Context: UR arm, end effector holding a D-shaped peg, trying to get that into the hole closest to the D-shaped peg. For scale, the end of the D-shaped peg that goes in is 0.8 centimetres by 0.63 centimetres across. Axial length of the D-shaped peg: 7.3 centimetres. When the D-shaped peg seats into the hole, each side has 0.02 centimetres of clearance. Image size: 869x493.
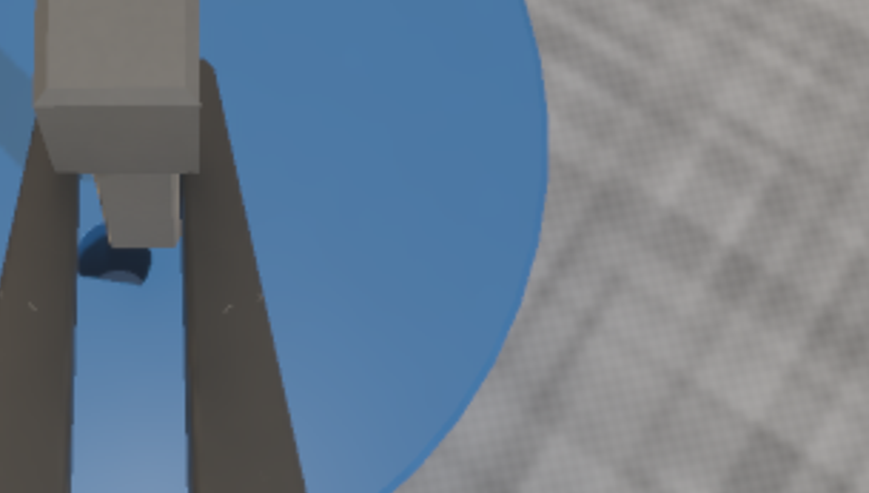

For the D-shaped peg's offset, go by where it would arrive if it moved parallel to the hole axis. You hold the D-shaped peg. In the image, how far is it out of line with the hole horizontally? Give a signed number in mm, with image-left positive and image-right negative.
-3.5 mm
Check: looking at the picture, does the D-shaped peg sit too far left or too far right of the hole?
Too far right
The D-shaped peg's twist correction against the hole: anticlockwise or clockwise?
The twist correction is clockwise.
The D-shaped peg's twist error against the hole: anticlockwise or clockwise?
The twist error is anticlockwise.
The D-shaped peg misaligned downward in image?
No
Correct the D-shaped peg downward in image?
Yes
